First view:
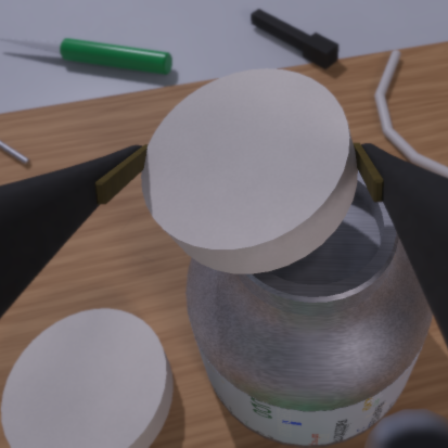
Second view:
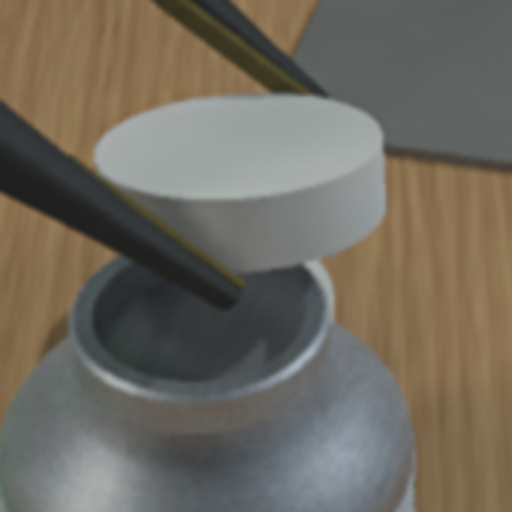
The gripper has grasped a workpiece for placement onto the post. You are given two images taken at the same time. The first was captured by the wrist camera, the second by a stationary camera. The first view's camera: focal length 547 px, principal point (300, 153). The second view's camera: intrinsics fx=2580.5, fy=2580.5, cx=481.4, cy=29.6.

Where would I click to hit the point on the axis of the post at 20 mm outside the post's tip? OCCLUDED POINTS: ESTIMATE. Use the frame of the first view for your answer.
(314, 177)
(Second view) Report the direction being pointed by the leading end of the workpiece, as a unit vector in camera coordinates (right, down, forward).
[0.03, 0.94, 0.33]
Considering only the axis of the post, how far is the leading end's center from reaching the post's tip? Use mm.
13 mm
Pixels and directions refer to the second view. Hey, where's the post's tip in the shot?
(199, 311)
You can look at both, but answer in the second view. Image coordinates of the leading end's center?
(243, 214)
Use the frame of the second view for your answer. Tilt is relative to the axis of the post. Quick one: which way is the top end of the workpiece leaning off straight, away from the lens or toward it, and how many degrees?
Away from the lens, 14.8°
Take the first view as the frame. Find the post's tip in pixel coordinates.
(312, 220)
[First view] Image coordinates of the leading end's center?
(258, 179)
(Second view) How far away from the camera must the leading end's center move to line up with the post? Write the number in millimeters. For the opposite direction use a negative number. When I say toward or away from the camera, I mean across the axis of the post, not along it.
-13
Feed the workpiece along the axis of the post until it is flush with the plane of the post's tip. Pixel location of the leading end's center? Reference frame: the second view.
(245, 267)
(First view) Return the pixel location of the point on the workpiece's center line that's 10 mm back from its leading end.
(248, 160)
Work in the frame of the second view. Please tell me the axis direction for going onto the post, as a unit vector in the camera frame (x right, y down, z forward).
[-0.02, 0.83, 0.55]
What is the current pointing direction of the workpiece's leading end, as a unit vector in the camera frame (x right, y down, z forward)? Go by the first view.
[0.22, 0.56, 0.80]
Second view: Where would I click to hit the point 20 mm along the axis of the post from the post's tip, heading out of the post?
(195, 230)
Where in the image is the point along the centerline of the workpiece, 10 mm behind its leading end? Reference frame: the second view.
(240, 168)
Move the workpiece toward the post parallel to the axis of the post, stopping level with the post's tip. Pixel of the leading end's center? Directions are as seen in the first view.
(261, 207)
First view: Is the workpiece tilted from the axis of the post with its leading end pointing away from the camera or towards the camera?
away
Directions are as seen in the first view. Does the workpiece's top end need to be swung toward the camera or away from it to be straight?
The top end needs to be swung away from the camera.
